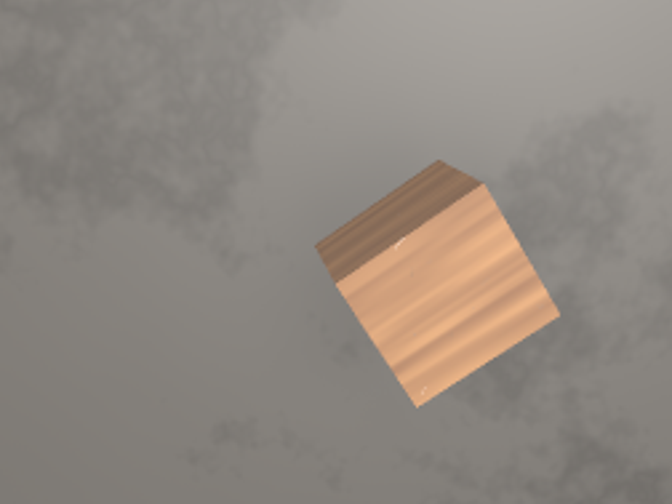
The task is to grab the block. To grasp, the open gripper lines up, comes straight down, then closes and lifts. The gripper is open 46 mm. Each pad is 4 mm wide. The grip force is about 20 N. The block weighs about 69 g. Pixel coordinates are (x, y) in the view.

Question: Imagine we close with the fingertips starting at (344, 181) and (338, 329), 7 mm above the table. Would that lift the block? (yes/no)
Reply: no
